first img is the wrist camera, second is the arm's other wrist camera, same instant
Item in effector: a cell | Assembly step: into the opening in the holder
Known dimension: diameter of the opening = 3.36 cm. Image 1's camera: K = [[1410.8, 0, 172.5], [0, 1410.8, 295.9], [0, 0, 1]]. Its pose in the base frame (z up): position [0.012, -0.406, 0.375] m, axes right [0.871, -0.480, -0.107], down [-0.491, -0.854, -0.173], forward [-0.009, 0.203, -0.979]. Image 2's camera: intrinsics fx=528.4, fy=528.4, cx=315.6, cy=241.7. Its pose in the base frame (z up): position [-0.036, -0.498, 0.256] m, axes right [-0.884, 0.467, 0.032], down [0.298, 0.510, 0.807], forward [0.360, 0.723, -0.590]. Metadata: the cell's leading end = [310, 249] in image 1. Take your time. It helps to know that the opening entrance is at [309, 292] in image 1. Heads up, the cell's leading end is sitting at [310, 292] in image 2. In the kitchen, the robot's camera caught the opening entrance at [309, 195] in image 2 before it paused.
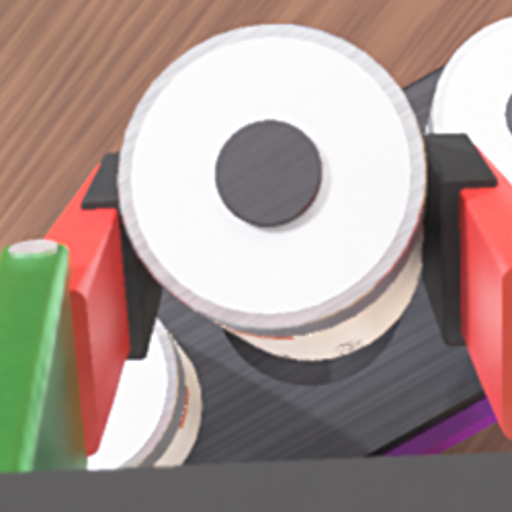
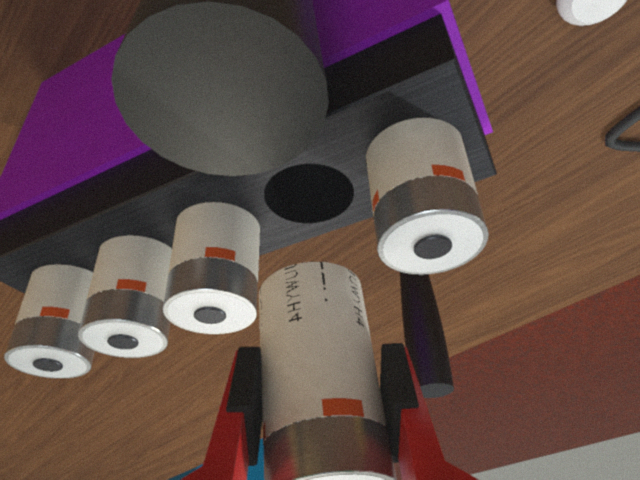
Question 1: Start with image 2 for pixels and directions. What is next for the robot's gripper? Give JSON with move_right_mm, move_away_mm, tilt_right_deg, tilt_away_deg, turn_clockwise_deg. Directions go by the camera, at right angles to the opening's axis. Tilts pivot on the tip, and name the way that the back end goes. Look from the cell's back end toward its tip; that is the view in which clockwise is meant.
{"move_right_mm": 0.7, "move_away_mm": 1.1, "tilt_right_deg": -4, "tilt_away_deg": 4, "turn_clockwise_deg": 0}
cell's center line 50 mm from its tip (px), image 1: [278, 191]
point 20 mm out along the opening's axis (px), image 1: [307, 271]
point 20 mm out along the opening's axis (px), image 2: [310, 238]
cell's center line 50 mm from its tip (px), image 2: [326, 449]
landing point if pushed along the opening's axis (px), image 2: [307, 193]
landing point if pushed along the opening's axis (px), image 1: [313, 298]
